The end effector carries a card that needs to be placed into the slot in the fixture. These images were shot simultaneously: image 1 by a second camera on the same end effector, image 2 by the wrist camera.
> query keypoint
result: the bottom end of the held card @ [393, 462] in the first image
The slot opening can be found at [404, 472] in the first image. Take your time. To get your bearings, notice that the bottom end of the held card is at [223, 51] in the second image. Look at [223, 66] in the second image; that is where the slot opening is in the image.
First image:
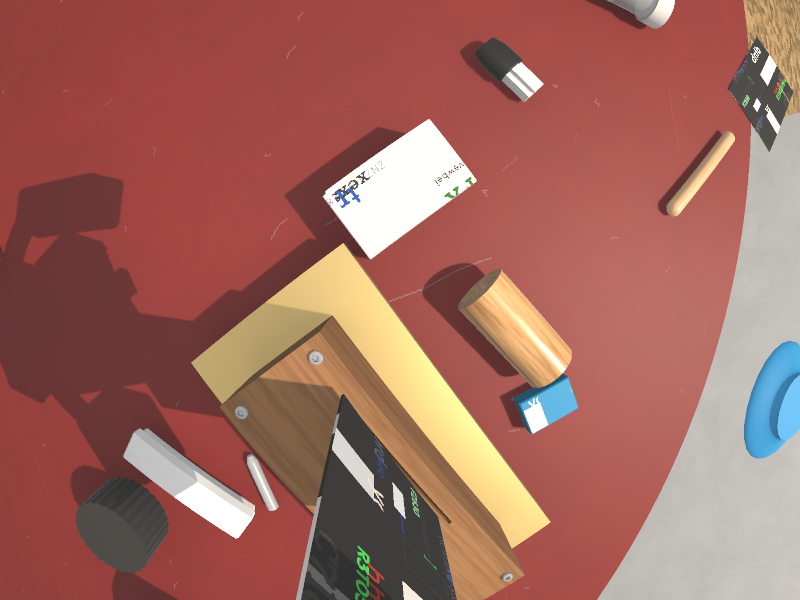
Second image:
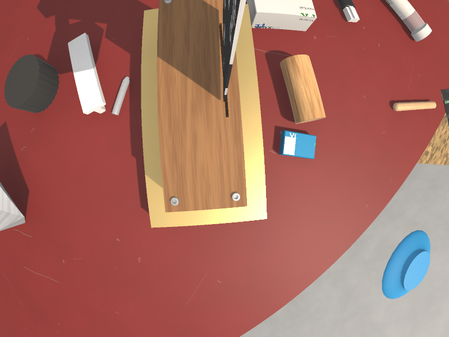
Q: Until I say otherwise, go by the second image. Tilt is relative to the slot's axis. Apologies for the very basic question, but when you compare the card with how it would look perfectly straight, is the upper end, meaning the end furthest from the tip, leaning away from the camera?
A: No

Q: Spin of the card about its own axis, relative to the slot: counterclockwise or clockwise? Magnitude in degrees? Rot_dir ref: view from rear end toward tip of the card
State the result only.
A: 4 deg clockwise

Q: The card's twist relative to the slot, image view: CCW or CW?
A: CW

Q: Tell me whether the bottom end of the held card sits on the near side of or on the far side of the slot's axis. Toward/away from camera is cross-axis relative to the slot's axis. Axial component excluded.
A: far side

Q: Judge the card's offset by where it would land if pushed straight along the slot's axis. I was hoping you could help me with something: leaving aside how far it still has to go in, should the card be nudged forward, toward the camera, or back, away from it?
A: forward

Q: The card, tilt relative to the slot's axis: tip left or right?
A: right

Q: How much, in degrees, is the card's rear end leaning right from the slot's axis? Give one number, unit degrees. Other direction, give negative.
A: -2

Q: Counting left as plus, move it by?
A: -1.2 mm

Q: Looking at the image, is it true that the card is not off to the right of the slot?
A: Yes
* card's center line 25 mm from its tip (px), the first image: [396, 510]
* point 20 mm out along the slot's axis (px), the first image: [409, 506]
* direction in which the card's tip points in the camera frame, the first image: [-0.05, -0.14, 0.99]
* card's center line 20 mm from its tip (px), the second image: [225, 32]
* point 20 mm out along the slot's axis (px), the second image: [226, 49]
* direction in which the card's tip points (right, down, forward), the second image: [-0.04, -0.09, 1.00]
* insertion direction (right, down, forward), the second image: [-0.07, -0.06, 1.00]
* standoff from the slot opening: 3.6 mm
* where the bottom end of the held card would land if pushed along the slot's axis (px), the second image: [223, 54]
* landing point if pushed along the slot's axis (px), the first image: [392, 456]

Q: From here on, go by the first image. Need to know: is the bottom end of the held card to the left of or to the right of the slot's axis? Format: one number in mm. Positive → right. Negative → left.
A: -3.1

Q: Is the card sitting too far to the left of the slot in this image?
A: Yes
